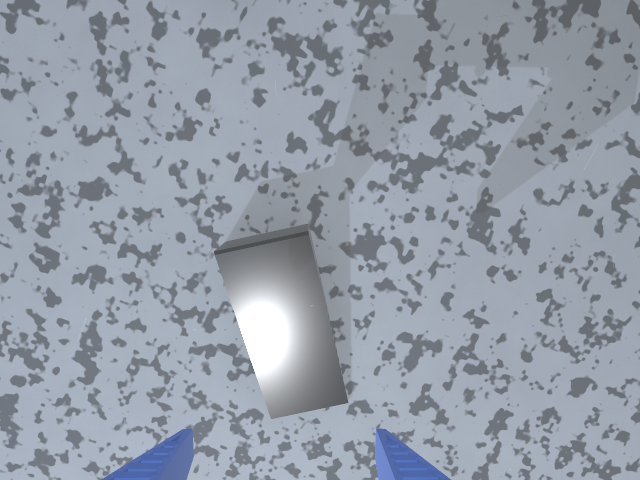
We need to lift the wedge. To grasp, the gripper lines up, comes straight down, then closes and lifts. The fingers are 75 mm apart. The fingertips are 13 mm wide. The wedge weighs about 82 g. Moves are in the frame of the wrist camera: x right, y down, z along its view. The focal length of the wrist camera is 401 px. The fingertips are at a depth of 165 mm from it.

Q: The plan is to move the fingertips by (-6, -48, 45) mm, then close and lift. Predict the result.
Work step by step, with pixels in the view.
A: Open fingertips: (209, 307) and (352, 308)
Their height above the table: 28 mm
Way in: clear.
Between the pads: nothing. They close 5 mm short of it.
Answer: The fingers miss it, and close on air.
